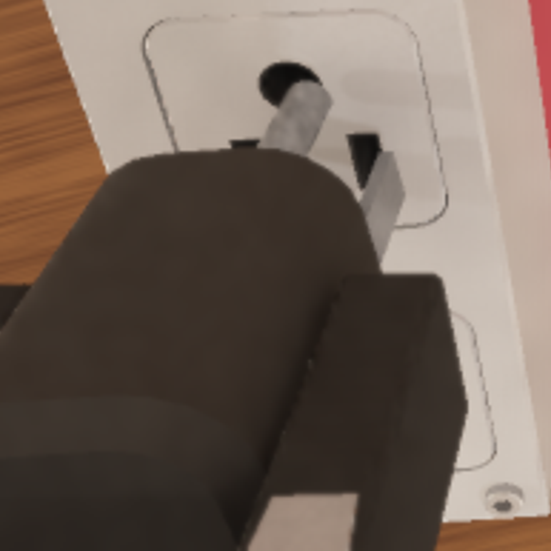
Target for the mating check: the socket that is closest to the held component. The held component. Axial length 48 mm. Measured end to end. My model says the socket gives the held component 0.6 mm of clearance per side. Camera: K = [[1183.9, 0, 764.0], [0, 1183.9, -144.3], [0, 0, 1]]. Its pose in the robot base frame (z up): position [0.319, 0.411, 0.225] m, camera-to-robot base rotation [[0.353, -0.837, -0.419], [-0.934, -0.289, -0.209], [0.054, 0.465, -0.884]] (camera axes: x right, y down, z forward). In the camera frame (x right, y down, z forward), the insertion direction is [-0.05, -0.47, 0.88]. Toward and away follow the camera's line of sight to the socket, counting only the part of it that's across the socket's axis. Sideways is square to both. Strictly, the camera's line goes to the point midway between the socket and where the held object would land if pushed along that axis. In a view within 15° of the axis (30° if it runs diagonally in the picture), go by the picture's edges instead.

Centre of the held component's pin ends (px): [324, 139]
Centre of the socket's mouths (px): [301, 129]
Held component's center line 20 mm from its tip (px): [257, 283]
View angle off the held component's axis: 44°
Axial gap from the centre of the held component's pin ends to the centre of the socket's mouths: 2 mm
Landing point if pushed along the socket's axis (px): [330, 124]
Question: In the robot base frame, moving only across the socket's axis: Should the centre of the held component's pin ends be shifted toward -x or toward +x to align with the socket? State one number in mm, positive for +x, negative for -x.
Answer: -2
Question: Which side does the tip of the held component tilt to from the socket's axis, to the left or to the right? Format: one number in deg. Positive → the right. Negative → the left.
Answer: 2
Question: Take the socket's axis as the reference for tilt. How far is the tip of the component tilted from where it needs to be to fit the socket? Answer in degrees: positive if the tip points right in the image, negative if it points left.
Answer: +2°
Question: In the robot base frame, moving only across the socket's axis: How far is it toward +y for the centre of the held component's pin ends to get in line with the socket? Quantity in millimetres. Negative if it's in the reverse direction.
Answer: 3
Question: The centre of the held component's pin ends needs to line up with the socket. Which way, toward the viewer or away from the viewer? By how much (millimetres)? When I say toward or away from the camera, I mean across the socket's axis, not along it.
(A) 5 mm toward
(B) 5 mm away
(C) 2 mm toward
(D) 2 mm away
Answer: D
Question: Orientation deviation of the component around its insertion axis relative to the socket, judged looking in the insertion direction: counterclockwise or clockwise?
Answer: counterclockwise
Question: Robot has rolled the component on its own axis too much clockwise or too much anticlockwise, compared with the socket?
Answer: anticlockwise
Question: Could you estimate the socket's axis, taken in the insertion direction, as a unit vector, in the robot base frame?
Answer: [0.00, 0.00, -1.00]
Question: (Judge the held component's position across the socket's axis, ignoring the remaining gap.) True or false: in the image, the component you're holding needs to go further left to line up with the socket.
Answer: True
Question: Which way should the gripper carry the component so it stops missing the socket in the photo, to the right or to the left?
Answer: It should carry it to the left.
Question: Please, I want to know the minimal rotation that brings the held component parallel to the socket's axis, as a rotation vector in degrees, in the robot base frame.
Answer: [2, 0, 0]
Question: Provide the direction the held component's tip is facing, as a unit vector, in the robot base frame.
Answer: [0.00, -0.04, -1.00]
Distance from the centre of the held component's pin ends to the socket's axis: 3 mm
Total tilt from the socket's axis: 2°
